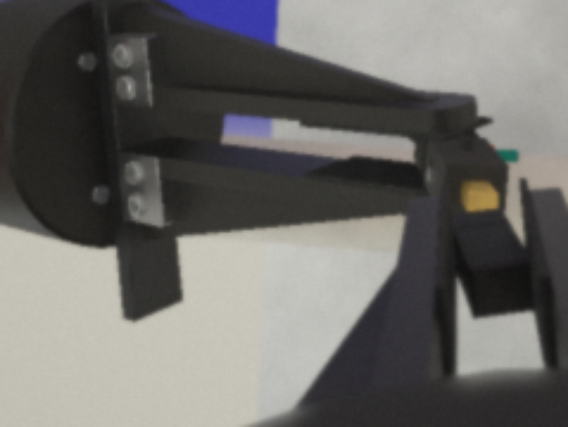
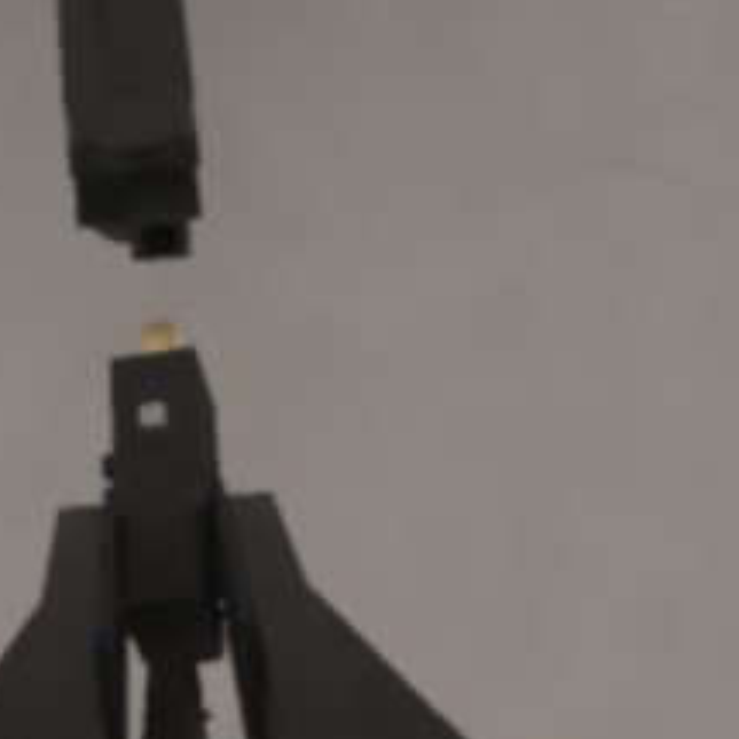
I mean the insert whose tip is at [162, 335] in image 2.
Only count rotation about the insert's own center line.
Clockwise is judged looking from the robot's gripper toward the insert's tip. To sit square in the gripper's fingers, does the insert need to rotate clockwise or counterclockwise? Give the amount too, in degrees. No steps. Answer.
Clockwise, 9.7 degrees
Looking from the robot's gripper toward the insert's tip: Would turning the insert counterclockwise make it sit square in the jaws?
No
